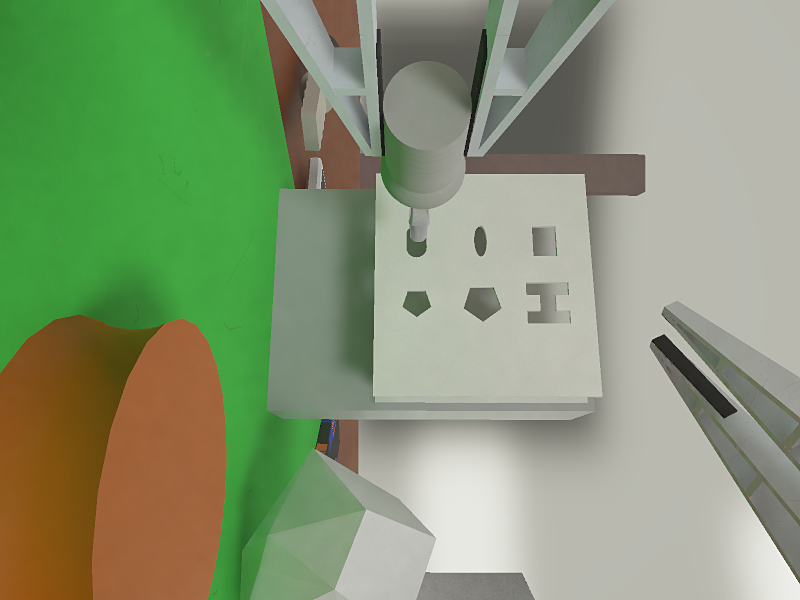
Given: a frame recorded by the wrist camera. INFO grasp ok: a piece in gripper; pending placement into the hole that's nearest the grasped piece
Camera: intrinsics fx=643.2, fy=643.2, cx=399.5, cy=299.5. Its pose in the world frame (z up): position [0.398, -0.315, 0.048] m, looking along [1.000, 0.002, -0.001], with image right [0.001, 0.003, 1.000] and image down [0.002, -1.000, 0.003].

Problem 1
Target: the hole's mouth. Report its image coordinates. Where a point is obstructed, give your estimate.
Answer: (416,240)

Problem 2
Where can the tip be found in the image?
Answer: (418,226)

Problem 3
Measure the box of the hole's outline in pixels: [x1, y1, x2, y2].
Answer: [406, 224, 426, 257]

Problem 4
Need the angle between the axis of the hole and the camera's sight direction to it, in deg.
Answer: 21°

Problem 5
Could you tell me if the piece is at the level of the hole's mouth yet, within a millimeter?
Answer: no

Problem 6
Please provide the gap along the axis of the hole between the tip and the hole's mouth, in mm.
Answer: 20.6 mm

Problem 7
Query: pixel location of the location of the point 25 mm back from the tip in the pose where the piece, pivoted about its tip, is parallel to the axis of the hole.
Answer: (420,193)

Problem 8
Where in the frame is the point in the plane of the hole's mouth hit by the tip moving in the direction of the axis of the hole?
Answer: (416,249)

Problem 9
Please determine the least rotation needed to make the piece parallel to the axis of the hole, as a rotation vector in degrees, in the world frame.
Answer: [0, 0, 0]

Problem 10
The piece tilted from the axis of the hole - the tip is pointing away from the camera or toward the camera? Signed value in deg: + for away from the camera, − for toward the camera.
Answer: 0

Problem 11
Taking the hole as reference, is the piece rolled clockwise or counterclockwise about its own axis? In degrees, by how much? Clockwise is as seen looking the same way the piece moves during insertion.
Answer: clockwise, 3°

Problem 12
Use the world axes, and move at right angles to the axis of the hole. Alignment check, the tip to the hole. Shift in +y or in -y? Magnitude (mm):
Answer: +y, 3.1 mm

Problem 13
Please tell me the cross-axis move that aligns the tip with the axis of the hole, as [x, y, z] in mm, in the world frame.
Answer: [0.9, 3.1, -0.1]

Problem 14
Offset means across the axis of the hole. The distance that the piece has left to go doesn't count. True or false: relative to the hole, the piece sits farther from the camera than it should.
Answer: False

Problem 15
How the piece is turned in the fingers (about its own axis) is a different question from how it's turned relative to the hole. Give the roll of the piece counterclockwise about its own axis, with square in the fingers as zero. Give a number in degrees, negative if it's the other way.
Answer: -3

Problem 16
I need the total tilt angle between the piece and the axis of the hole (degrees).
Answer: 0°
